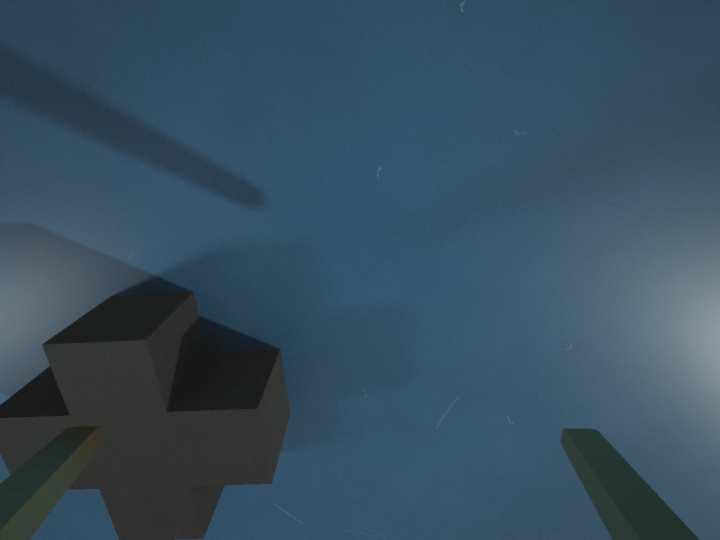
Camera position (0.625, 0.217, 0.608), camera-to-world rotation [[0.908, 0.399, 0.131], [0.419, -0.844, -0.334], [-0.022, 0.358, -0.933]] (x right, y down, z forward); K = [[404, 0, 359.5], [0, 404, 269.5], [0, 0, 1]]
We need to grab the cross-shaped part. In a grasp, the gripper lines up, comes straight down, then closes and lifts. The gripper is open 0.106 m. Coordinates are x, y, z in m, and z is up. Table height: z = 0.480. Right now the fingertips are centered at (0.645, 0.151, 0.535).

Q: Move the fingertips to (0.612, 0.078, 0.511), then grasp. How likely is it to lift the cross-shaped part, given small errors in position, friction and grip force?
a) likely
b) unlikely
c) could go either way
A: c
